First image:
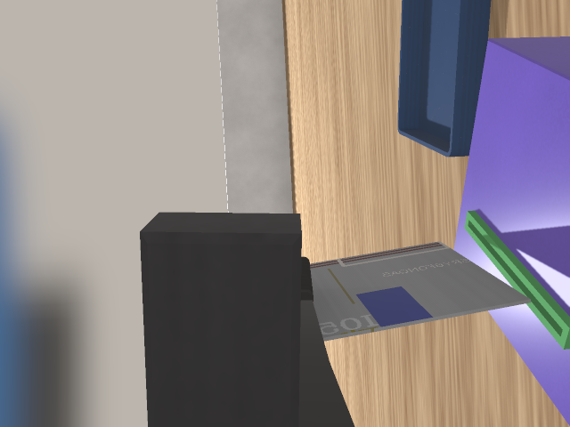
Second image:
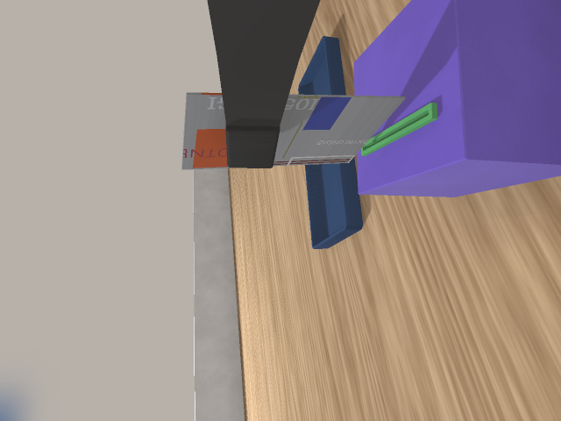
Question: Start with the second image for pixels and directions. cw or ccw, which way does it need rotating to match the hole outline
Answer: cw

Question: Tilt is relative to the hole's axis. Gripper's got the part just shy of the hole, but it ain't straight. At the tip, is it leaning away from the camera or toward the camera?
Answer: Away

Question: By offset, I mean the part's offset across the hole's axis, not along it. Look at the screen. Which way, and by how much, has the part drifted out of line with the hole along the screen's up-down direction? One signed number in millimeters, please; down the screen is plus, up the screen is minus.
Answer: +1 mm

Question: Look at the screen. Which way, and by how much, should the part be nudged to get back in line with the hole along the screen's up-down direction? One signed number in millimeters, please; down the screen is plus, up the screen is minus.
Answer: -1 mm

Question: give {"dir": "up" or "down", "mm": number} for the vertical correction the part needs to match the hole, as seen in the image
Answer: {"dir": "up", "mm": 1}

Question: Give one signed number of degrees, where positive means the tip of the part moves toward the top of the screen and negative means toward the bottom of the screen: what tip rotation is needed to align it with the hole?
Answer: -4

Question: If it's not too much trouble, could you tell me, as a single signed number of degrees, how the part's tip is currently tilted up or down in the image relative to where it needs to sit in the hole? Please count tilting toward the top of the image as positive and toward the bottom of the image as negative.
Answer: +4°

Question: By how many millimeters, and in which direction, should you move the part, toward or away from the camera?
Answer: 2 mm toward the camera

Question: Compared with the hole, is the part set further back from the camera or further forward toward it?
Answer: Further back

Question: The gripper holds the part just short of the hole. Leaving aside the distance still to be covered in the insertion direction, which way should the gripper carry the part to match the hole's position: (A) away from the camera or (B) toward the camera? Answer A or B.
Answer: B
